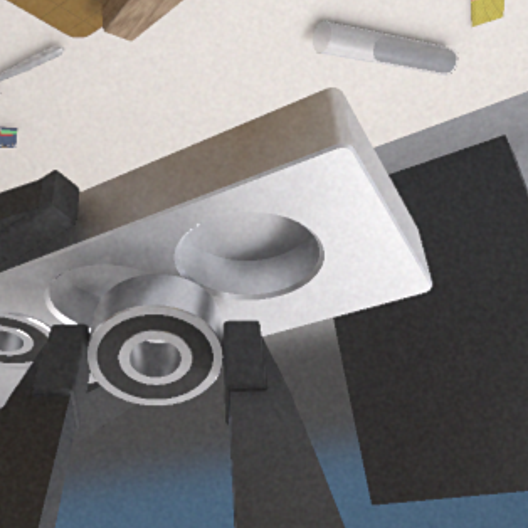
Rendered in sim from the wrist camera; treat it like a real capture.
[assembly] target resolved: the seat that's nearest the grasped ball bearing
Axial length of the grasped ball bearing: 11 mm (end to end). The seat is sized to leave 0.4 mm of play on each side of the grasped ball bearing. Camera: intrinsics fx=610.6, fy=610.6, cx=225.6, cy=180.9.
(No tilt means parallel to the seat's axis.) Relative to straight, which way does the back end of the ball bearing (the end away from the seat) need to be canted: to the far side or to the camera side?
Far side
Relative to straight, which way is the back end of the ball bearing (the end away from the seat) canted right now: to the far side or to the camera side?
Camera side
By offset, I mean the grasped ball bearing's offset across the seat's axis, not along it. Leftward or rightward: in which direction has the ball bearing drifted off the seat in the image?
Rightward
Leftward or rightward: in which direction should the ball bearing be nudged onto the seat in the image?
Leftward
